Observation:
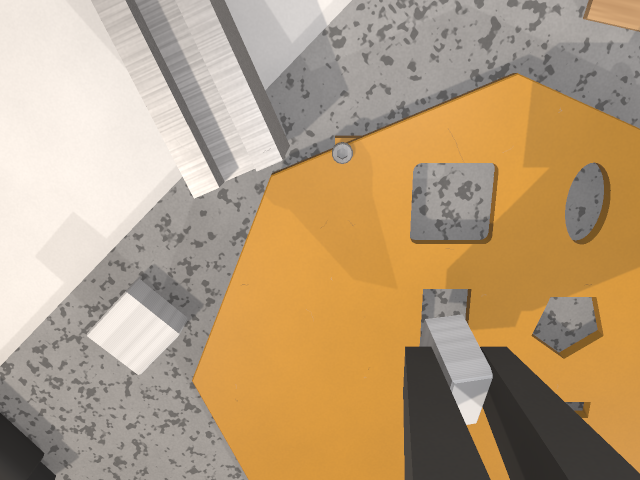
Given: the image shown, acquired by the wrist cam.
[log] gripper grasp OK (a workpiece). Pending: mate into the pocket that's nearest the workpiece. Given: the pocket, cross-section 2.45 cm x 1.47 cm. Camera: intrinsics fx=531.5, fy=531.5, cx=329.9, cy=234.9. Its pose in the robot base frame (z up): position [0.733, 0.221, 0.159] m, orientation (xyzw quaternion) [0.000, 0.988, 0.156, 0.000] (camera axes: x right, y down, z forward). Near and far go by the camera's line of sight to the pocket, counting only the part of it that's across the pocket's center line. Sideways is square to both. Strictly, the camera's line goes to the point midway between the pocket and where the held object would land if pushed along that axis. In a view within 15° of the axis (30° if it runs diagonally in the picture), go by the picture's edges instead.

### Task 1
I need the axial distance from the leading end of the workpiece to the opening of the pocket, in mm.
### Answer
14.8 mm

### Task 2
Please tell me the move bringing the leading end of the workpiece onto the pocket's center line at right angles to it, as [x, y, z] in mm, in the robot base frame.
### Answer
[-5.3, 2.9, 0.0]

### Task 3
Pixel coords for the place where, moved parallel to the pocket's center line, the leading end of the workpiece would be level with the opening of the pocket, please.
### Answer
(428, 316)

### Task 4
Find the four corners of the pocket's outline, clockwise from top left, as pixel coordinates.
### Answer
(423, 289), (471, 289), (465, 359), (418, 359)

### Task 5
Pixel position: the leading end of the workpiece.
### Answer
(437, 340)

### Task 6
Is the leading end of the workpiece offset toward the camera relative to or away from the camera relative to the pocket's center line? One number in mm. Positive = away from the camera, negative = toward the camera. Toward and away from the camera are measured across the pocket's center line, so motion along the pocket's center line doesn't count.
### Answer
-4.8

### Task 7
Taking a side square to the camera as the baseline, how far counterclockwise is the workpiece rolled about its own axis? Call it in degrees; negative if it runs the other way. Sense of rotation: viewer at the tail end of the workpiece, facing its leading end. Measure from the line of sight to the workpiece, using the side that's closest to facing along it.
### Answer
-24.5

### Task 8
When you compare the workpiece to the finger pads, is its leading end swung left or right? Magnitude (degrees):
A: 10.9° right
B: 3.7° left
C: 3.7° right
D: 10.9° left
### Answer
D

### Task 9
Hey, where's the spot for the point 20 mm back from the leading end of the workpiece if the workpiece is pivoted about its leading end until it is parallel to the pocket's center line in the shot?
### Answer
(452, 380)

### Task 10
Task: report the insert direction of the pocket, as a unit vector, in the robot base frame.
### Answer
[0.00, 0.00, -1.00]

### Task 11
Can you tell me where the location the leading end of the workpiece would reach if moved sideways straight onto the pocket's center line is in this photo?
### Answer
(455, 349)

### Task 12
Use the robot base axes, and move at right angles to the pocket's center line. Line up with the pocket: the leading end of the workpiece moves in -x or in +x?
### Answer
-x

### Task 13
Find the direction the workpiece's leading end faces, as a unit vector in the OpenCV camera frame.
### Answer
[-0.19, -0.61, 0.77]

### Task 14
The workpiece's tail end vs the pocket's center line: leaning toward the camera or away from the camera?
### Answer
Away

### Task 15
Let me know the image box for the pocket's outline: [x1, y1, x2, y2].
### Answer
[418, 289, 471, 359]

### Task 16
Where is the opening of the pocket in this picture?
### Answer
(444, 325)
